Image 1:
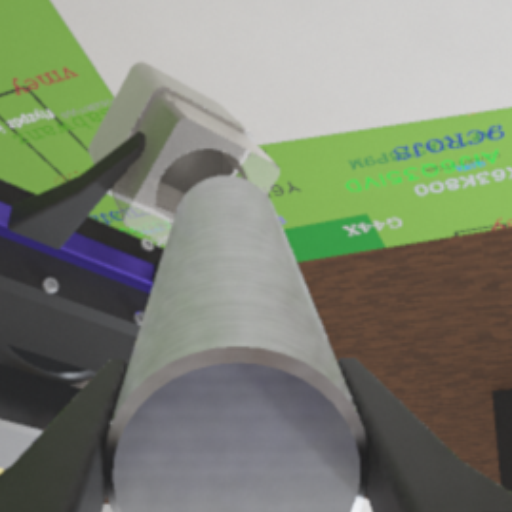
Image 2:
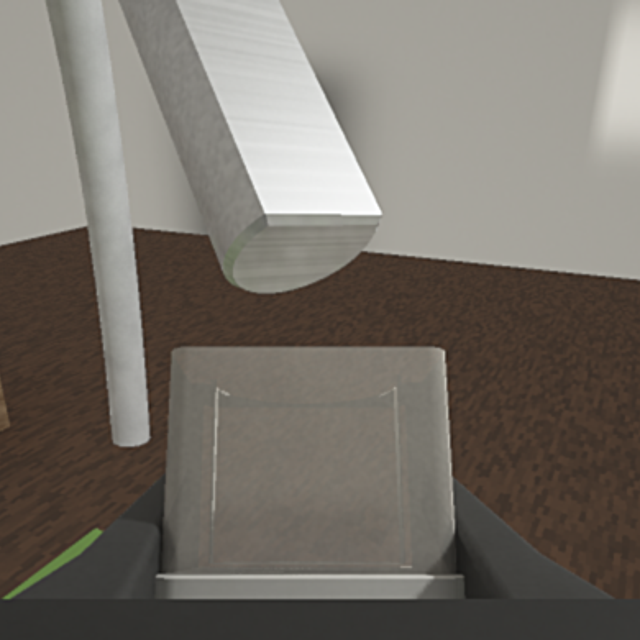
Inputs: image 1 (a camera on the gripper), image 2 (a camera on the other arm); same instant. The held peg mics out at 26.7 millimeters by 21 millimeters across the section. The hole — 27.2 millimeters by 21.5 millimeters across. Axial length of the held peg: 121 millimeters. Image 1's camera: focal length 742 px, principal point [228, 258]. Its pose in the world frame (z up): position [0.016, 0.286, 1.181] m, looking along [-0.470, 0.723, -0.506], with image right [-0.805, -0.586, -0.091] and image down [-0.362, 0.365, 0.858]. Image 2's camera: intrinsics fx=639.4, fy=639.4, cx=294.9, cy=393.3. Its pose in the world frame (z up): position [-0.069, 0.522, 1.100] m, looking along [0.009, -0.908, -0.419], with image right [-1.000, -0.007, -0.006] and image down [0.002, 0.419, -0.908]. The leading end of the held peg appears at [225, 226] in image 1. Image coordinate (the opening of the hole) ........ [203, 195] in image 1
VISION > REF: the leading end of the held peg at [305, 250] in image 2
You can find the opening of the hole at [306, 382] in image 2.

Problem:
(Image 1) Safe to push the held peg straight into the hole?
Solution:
Not yet. Tilt the held peg's tail end 16° right and 13° down in the image, pivoting on its tip. Roll it 30° clockwise, as seen from its tail end. Then guide it straight in.
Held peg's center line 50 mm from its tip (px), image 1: [228, 280]
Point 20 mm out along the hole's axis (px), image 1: [224, 224]
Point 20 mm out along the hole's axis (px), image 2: [305, 259]
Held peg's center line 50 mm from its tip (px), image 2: [204, 17]
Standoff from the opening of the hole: 21.4 mm
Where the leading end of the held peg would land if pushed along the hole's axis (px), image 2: [306, 382]
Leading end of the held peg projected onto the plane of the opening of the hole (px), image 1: [203, 195]
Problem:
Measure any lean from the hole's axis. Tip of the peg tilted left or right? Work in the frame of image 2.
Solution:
Right
